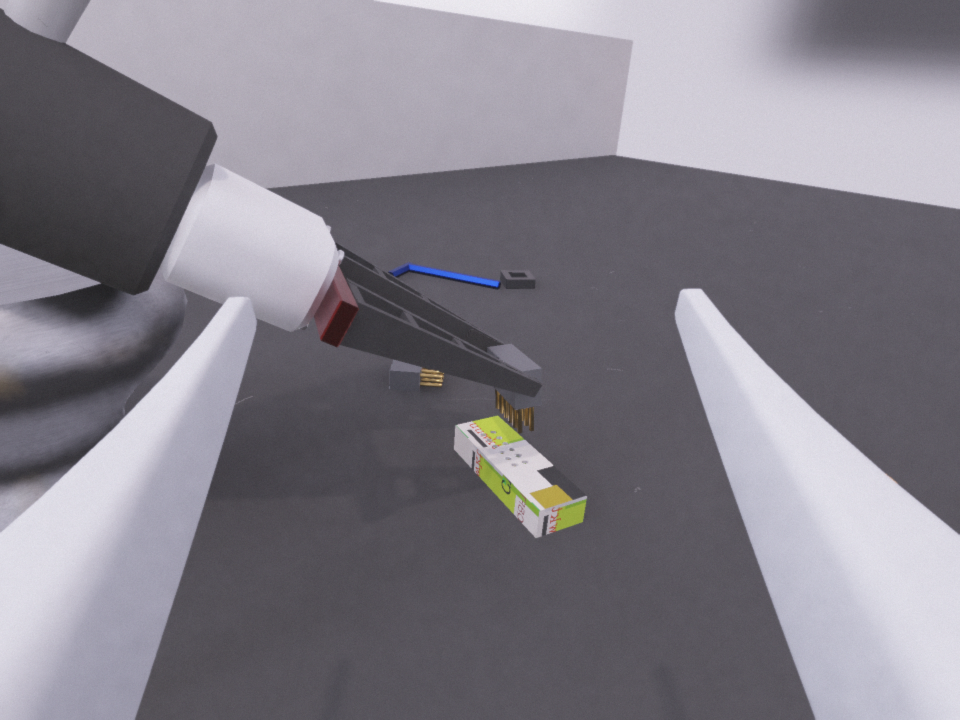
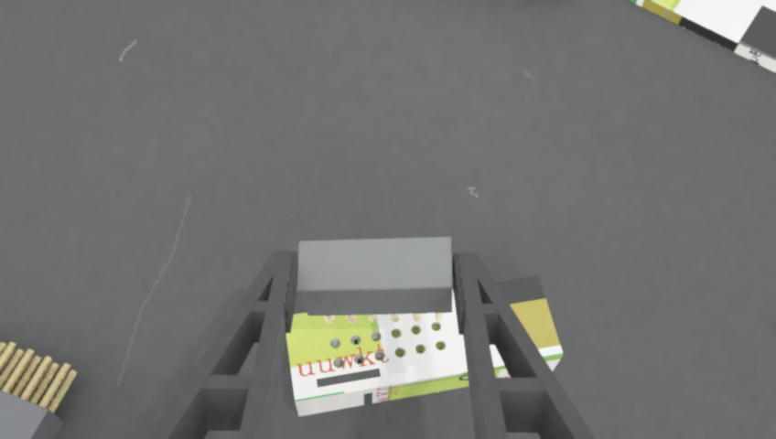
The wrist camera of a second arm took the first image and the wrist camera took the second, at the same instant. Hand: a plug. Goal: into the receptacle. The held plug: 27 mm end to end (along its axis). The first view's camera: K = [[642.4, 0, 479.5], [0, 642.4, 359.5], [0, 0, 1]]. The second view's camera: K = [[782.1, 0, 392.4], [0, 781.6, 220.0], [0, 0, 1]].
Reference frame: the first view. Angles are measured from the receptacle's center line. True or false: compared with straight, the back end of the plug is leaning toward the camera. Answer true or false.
false
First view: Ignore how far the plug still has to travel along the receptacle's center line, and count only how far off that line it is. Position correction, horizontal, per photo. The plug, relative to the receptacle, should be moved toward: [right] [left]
Left
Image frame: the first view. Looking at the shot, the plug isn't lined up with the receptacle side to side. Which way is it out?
Right
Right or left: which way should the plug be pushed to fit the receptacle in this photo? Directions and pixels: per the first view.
It should be pushed to the left.
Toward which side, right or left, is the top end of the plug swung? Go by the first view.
left
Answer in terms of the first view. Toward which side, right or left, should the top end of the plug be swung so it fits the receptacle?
right
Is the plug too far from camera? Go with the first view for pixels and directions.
Yes
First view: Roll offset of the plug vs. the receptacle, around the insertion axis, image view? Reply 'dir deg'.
cw 11
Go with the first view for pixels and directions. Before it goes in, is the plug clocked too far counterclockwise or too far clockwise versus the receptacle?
clockwise
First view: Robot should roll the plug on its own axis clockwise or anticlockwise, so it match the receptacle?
anticlockwise
